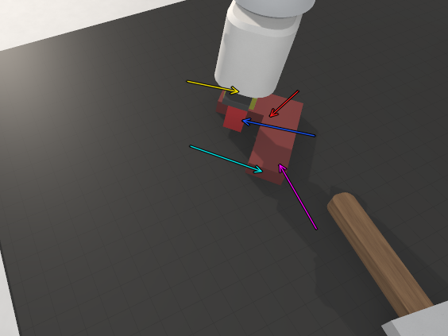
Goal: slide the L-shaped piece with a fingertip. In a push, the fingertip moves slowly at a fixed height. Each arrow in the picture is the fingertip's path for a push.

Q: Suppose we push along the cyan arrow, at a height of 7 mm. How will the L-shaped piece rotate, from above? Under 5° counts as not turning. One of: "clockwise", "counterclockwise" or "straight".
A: counterclockwise
